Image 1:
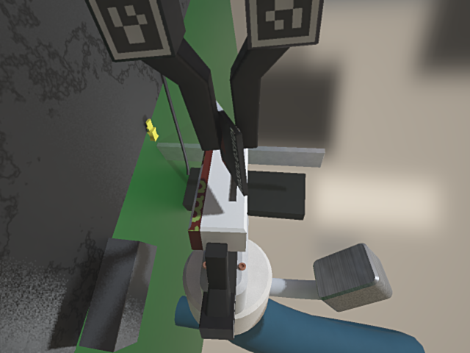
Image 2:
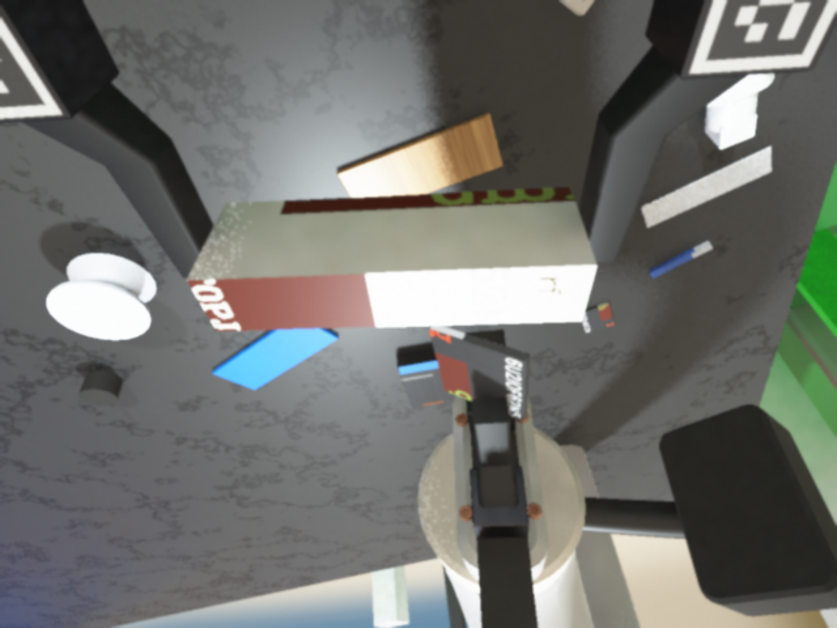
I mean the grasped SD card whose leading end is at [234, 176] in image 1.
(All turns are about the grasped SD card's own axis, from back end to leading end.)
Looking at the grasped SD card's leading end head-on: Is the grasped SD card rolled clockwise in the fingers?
Yes

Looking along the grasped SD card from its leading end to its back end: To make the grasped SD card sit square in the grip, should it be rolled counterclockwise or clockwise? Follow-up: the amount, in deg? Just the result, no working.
Counterclockwise, 26°

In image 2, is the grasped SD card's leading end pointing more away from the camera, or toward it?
Toward

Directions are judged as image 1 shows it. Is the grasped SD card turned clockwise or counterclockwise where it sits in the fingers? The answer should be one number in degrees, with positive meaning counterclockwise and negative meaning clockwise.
26

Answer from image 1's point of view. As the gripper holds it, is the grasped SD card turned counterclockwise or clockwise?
Counterclockwise
